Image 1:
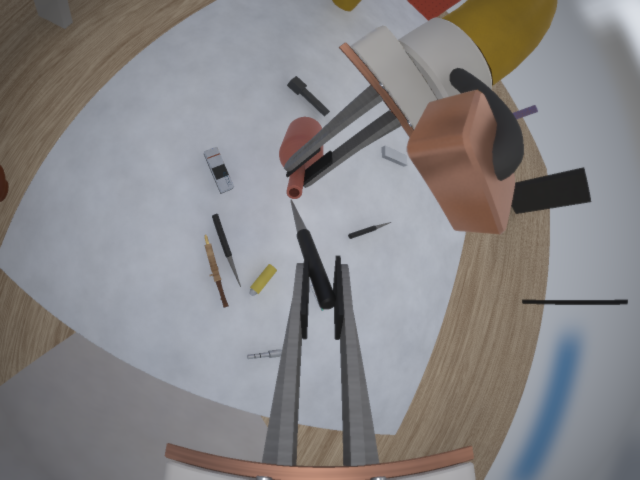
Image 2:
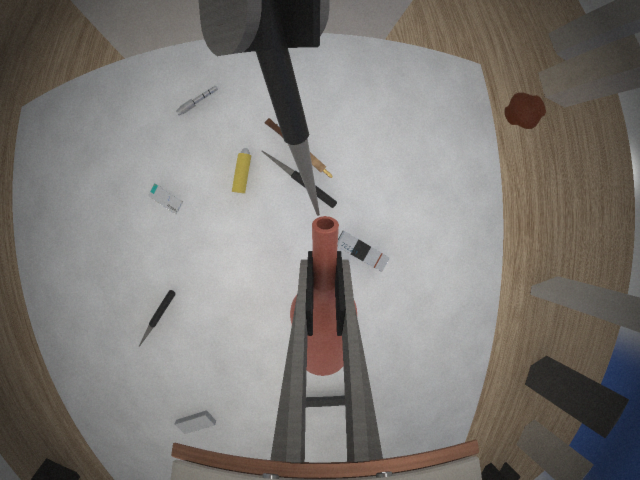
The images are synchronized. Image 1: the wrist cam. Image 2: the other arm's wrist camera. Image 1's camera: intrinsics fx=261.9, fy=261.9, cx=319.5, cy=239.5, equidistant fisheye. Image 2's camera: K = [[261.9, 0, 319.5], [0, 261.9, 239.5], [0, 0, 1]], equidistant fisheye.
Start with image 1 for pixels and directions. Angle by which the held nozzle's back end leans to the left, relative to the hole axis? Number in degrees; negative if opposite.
-15
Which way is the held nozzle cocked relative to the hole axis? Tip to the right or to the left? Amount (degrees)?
left, 15°
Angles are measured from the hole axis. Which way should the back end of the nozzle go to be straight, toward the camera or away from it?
Away from the camera, by 4°.
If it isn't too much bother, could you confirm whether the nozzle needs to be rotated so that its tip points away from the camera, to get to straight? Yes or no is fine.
No
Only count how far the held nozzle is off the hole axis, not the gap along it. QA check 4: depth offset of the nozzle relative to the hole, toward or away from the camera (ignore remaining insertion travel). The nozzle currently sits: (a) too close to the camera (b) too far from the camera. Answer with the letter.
b
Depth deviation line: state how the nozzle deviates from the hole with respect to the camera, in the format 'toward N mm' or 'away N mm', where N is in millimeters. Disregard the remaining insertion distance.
away 6.7 mm
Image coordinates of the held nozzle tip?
[291, 200]
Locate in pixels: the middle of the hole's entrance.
[294, 192]
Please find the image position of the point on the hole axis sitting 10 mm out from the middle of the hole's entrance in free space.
[292, 200]
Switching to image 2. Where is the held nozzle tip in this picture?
[318, 214]
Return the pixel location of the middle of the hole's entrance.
[325, 223]
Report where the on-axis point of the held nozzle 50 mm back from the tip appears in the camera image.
[289, 113]
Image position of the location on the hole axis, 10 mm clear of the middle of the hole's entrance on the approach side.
[325, 204]
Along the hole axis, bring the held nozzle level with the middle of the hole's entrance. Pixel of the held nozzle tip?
[318, 215]
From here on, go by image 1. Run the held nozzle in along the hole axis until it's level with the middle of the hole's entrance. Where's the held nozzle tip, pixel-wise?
[291, 200]
